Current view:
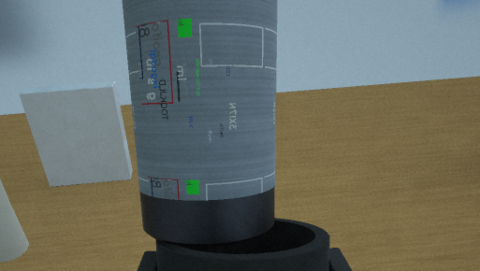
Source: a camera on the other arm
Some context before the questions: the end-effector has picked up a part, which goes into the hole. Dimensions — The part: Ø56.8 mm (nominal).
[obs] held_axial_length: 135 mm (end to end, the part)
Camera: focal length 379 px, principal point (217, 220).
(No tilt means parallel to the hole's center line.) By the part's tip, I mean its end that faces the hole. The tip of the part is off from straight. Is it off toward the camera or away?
away
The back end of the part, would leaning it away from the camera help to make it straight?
Yes
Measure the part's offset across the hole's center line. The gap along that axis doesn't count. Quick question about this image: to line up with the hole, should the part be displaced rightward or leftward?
It should be displaced rightward.
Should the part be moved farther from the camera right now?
No
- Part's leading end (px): (208, 225)
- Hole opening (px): (241, 233)
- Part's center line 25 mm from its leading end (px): (206, 169)
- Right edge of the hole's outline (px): (313, 231)
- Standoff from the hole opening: 2.4 mm
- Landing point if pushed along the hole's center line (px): (209, 230)
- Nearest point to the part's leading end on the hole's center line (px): (241, 227)
